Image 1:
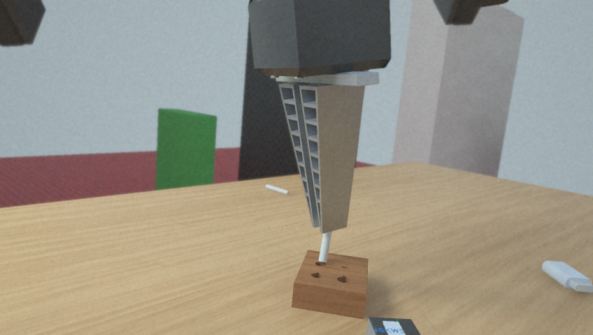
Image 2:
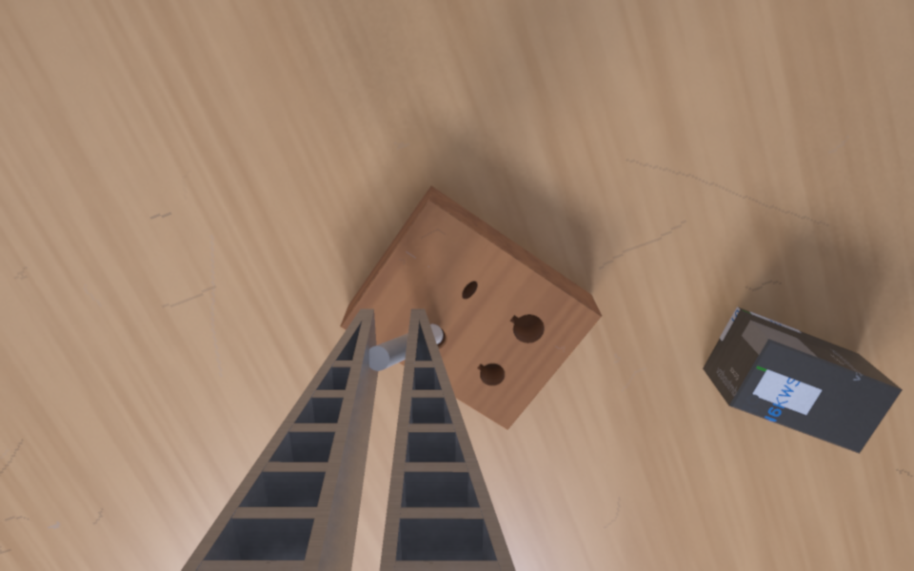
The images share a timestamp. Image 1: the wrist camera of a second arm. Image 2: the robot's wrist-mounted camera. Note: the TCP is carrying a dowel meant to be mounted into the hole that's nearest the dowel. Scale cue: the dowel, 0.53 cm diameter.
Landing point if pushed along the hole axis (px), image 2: (433, 332)
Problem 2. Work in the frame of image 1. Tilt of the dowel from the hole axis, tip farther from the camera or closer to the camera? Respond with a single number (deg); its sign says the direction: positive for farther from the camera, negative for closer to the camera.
-22.1
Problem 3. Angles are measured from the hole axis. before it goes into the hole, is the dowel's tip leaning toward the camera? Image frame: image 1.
yes
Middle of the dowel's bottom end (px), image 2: (432, 334)
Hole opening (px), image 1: (320, 263)
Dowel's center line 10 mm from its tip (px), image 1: (325, 246)
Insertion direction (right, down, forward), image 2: [0.00, -0.34, 0.94]
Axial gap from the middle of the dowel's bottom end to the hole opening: 1.2 mm
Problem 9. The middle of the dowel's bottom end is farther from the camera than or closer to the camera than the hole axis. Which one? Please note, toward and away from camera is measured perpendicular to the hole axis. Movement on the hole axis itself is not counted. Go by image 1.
Farther
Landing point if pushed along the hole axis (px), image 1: (322, 263)
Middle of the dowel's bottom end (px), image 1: (322, 261)
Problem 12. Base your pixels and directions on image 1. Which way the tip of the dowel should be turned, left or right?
It should be turned to the right.
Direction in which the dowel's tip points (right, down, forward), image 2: [0.29, -0.08, 0.95]
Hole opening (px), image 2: (434, 337)
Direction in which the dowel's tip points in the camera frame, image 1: [-0.19, 0.96, -0.20]
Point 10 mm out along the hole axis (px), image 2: (432, 354)
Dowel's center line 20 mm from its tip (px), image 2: (405, 346)
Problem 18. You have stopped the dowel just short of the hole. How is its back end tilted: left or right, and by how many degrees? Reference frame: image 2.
Left, 17.8°
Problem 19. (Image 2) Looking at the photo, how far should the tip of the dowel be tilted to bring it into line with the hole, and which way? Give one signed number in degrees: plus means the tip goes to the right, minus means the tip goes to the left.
-17.8°
